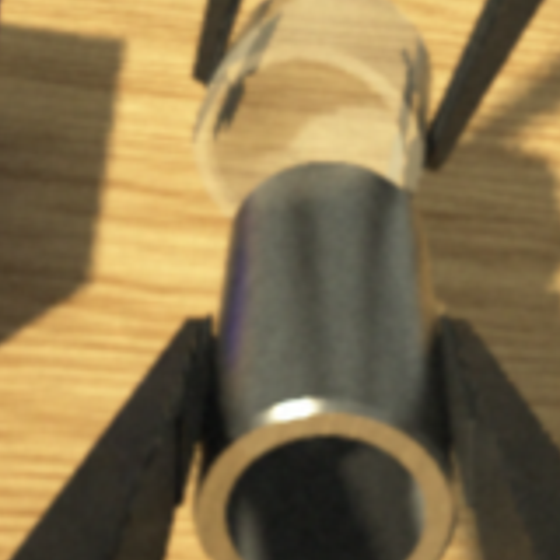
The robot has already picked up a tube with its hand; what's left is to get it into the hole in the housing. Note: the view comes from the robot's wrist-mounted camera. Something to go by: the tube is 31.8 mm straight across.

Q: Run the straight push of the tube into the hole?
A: Not yet. Tilt the tube's rear end 8° to the left, pivoting on its leading end. Shift the tube 8 mm to the left and 7 mm toward the viewer. Then slide it straight in.
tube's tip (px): (327, 248)
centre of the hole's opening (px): (306, 151)
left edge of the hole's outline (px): (214, 125)
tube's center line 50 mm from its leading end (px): (325, 483)
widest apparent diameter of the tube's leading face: 199 px
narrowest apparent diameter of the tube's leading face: 171 px
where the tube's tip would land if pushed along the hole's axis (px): (339, 201)
